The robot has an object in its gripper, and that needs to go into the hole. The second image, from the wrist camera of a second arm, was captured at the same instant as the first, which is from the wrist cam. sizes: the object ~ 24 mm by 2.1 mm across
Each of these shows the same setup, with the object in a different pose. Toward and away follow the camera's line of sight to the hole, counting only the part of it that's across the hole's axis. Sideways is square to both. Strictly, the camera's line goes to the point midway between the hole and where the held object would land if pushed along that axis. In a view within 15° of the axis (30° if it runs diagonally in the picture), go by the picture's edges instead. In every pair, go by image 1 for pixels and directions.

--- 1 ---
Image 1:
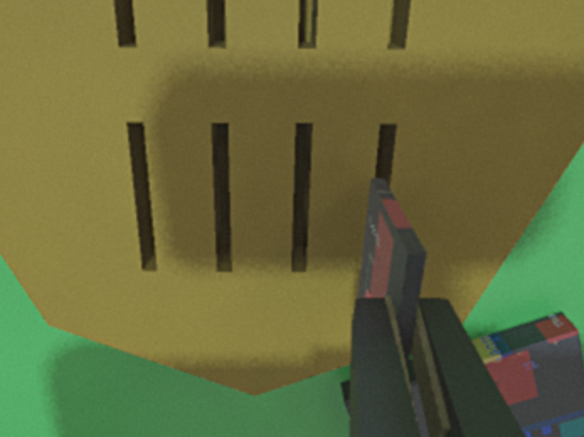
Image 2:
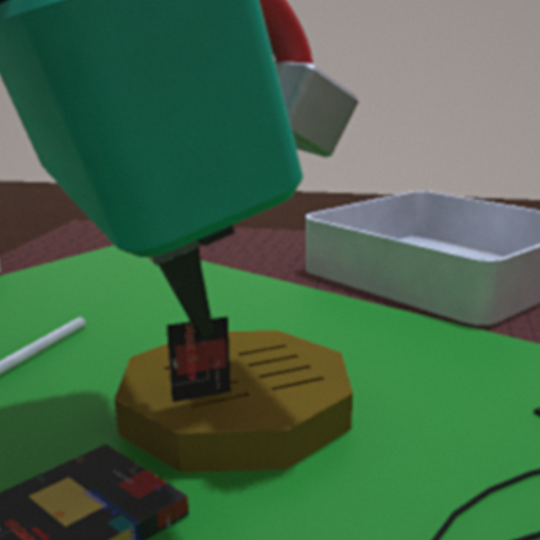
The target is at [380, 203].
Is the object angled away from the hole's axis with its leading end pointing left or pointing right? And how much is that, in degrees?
1° right
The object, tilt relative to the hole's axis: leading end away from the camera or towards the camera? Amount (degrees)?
1° away
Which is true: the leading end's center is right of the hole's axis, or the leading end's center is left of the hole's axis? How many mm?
4.8 mm left
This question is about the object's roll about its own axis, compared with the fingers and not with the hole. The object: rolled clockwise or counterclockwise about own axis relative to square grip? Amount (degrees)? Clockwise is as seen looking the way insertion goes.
1° clockwise

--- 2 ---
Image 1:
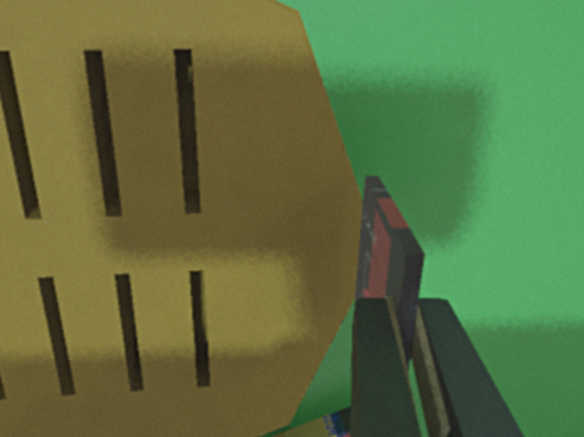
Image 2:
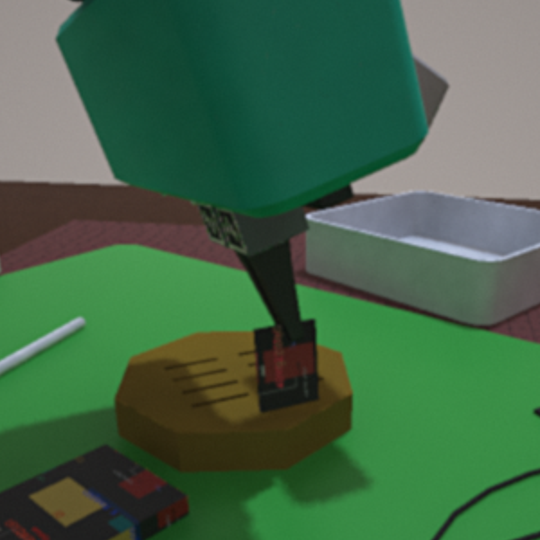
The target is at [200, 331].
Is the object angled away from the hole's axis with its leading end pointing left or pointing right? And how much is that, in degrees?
6° right
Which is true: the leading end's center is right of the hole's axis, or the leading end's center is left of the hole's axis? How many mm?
31.4 mm right
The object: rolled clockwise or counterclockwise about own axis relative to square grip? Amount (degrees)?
0°
